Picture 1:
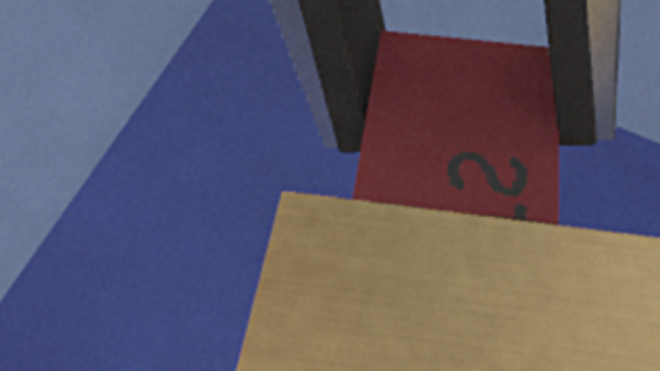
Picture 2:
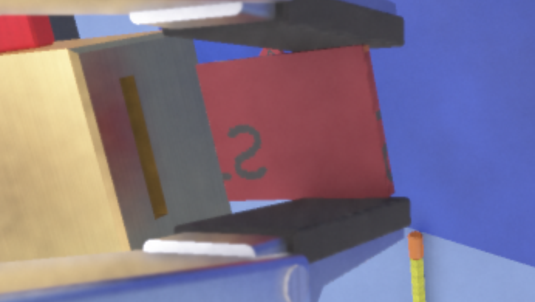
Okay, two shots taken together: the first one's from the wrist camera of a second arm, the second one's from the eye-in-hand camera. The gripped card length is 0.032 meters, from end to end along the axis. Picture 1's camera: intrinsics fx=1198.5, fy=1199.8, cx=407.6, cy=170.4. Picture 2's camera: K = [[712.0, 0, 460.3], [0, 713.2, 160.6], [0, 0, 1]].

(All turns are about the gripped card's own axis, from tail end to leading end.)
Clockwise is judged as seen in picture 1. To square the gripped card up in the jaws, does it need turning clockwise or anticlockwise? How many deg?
anticlockwise, 13°

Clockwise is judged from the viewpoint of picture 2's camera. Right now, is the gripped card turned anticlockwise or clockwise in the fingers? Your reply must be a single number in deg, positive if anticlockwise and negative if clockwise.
13

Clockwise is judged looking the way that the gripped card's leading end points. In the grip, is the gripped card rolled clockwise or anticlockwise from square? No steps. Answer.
anticlockwise
